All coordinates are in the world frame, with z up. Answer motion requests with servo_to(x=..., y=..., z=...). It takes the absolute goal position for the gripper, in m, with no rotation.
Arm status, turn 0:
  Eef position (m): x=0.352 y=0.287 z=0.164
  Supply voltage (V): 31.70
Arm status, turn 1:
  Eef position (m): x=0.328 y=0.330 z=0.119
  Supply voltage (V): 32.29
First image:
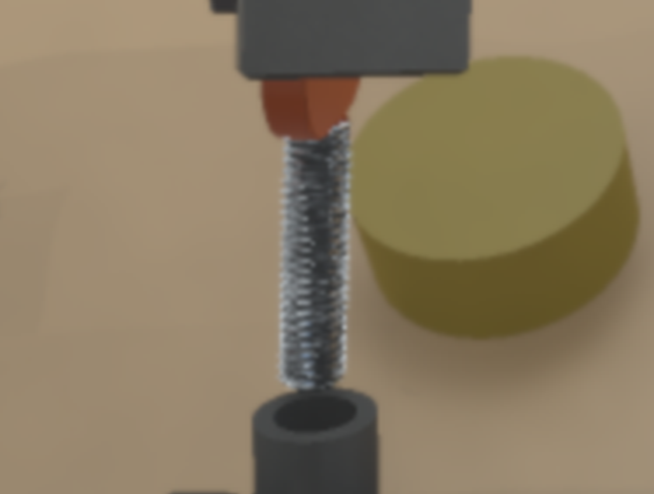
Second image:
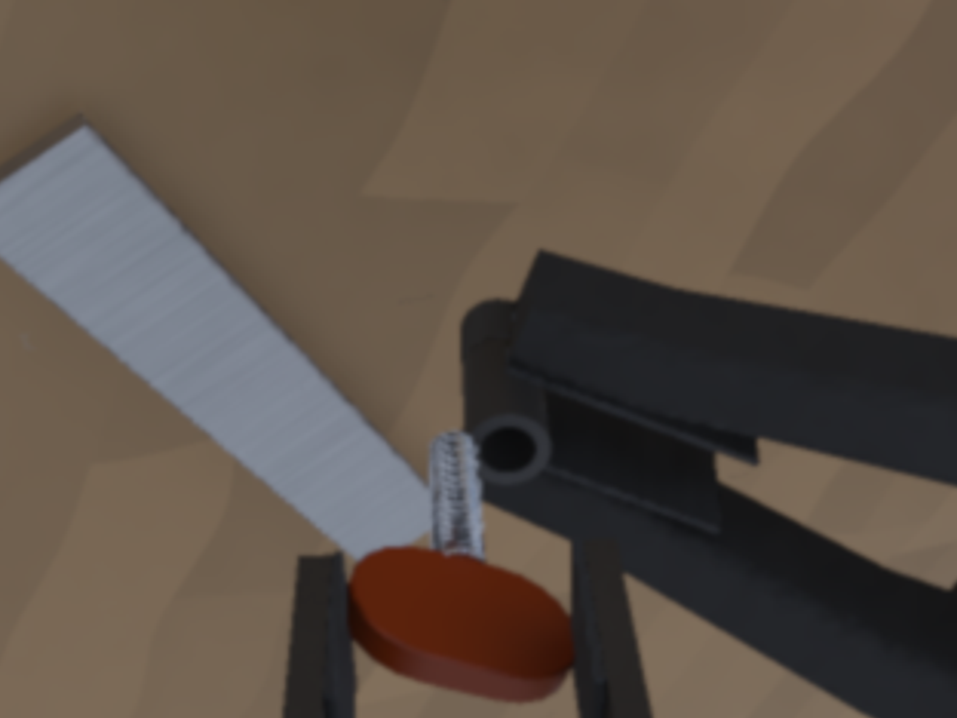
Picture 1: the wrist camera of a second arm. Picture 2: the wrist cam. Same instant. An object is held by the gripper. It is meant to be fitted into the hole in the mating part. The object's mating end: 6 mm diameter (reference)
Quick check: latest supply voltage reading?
32.29 V

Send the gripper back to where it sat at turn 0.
servo_to(x=0.352, y=0.287, z=0.164)
